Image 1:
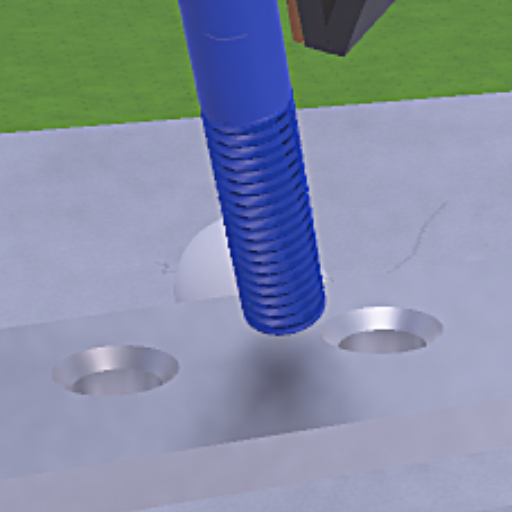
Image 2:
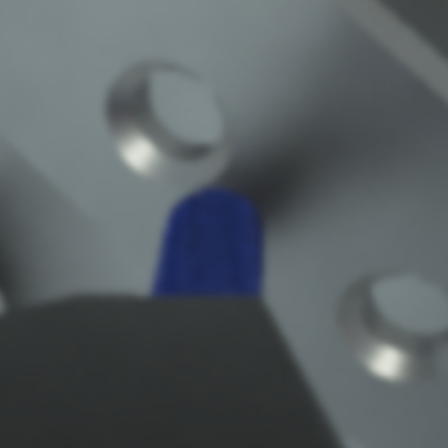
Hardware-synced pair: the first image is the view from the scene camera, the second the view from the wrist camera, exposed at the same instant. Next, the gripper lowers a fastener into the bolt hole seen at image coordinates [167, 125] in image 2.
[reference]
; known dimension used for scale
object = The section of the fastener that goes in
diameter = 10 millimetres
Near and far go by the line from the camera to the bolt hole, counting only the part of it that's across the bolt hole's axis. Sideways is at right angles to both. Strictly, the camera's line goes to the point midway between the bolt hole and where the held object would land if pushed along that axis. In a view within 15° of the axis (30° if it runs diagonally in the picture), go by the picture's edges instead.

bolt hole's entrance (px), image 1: (382,329)
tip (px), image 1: (284,307)
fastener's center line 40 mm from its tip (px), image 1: (229,11)
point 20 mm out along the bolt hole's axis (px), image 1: (379,160)
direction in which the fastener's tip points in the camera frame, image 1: [0.12, 0.61, 0.79]
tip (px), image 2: (215,230)
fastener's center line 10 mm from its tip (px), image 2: (209,278)
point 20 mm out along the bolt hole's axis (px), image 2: (65,226)
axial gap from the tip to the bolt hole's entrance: 2.9 mm
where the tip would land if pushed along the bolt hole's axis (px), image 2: (226,215)
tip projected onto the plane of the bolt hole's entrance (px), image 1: (285,331)
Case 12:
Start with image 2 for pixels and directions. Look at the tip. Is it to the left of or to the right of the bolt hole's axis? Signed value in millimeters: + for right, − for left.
10.5
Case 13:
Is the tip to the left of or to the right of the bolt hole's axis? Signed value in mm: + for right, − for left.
10.5
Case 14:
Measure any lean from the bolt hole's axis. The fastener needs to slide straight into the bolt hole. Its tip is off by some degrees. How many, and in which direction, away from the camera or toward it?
18.5 degrees, away from the camera.
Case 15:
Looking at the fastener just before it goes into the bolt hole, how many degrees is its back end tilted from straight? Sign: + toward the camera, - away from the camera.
+18.5°
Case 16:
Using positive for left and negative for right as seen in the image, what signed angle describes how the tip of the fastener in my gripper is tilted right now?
11.9°
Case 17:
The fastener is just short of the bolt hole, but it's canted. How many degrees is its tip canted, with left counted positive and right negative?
+11.9°
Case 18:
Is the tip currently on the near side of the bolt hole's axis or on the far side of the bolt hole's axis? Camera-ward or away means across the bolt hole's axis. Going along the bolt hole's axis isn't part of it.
far side
